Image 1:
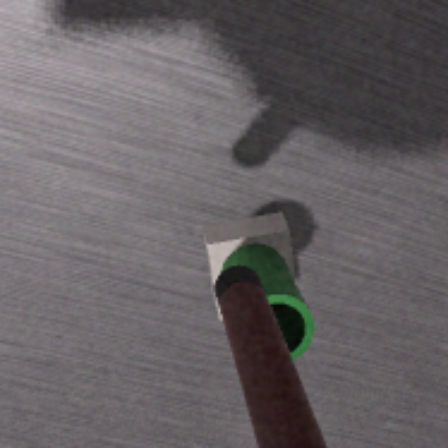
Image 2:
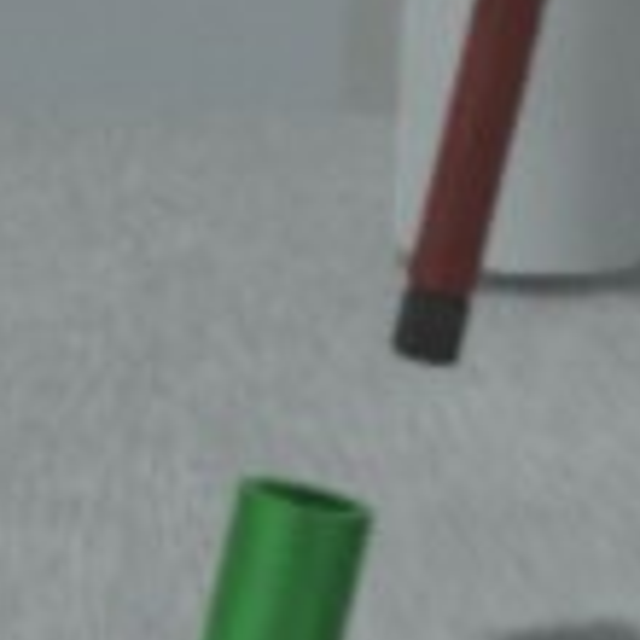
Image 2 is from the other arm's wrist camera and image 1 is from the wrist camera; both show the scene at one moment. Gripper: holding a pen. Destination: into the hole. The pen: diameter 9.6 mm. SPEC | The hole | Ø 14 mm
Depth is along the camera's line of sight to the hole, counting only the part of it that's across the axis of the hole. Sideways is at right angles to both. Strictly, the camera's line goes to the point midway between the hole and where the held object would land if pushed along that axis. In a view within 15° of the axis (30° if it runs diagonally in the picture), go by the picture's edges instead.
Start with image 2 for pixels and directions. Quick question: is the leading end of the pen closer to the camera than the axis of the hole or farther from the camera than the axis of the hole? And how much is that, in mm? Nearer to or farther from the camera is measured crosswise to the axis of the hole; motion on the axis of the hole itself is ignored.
20 mm farther

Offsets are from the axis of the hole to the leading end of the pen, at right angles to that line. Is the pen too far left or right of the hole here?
right

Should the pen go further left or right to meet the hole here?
left
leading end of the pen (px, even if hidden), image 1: [237, 285]
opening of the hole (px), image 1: [276, 330]
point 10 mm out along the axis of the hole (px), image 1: [283, 349]
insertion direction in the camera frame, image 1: [0.02, -0.44, 0.90]
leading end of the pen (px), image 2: [422, 360]
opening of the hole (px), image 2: [306, 496]
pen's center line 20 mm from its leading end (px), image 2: [457, 218]
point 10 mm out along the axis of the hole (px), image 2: [324, 422]
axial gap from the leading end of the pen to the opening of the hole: 19 mm
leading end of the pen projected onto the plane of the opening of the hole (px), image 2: [390, 490]
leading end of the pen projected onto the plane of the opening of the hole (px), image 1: [226, 254]
